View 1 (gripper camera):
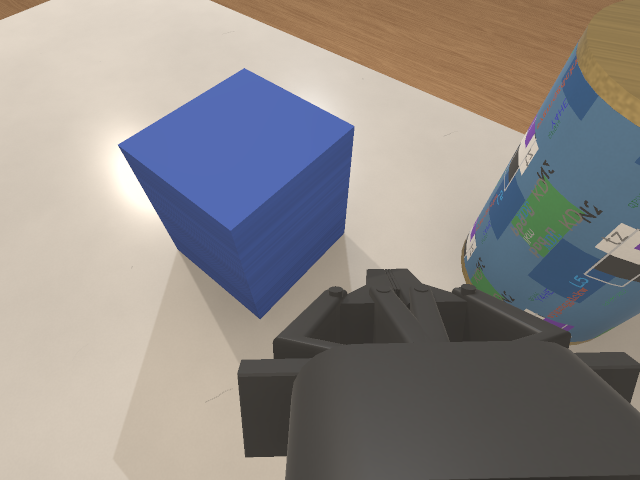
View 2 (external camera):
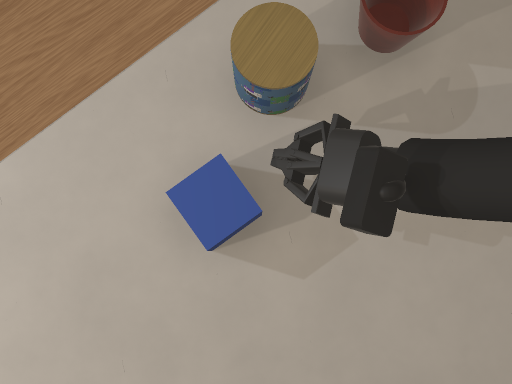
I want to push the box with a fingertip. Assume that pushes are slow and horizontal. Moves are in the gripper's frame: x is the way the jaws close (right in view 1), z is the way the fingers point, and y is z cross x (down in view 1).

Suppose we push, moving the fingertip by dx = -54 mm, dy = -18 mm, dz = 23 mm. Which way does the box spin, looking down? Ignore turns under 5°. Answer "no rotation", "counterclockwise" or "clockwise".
clockwise
